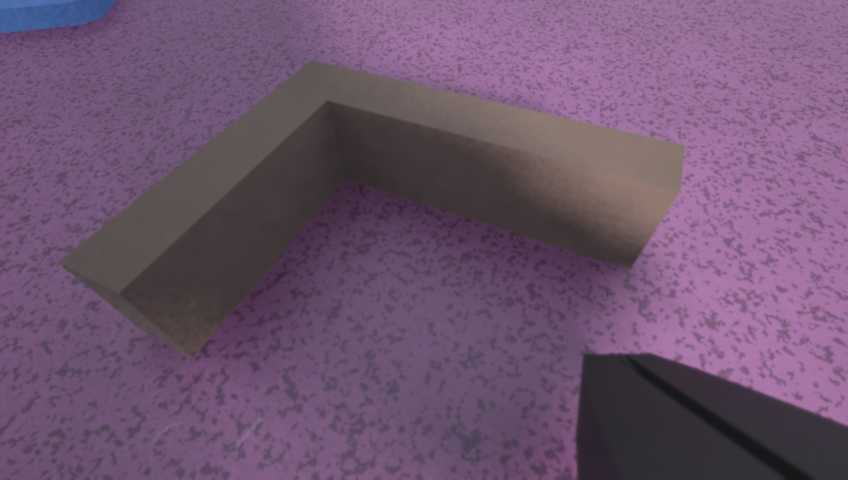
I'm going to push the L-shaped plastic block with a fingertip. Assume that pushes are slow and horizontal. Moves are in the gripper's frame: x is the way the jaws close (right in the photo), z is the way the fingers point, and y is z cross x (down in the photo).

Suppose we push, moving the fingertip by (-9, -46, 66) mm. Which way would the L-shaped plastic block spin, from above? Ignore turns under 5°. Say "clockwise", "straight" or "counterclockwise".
counterclockwise

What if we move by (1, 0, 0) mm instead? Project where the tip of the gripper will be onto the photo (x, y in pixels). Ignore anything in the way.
(619, 374)
